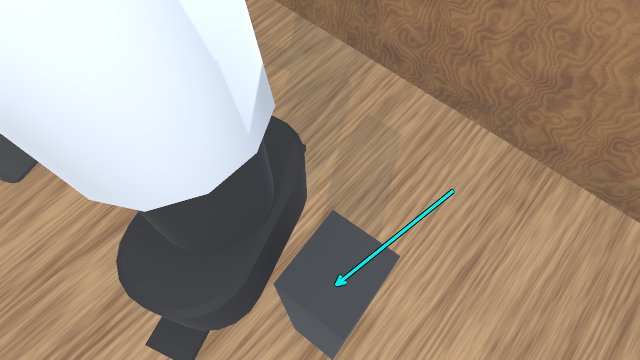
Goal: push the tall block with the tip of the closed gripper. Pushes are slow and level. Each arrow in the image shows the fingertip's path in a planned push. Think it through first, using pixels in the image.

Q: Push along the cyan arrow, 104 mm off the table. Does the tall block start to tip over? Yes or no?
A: Center of mass: [332, 302]
Path: [452, 191] to [336, 284]
The push is 104 mm up, and the edge of the base is 18 mm past the center of mass.
Tipping takes table friction over about 0.2, and most tables have more.
Answer: Yes
